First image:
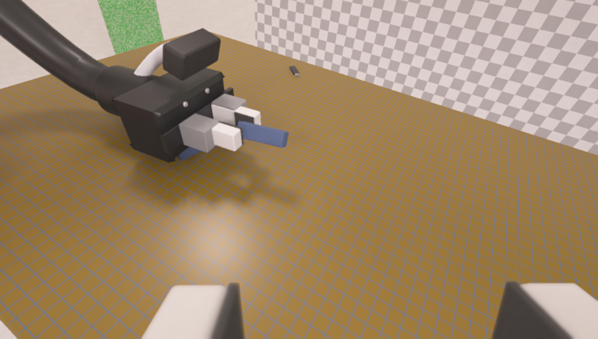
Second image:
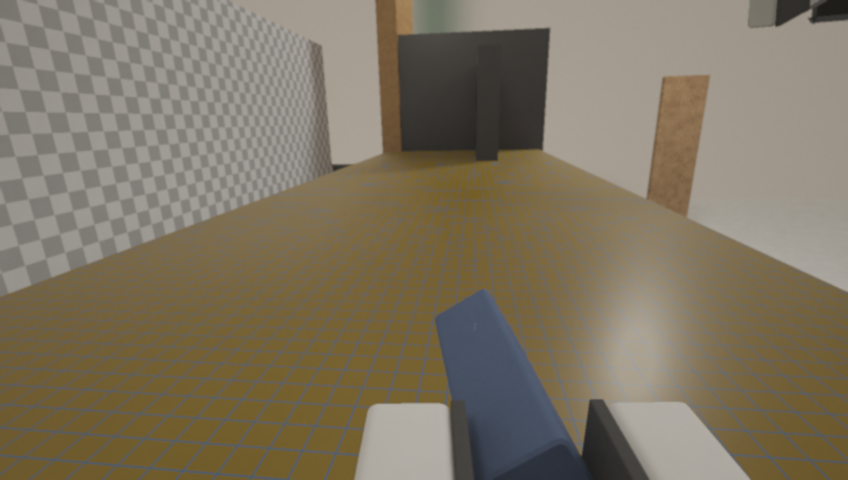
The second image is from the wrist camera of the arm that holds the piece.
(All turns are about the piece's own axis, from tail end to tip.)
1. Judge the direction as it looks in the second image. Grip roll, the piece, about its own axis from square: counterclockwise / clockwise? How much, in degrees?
counterclockwise, 31 degrees
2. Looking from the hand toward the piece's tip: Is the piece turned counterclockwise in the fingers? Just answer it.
yes
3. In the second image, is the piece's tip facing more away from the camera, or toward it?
away
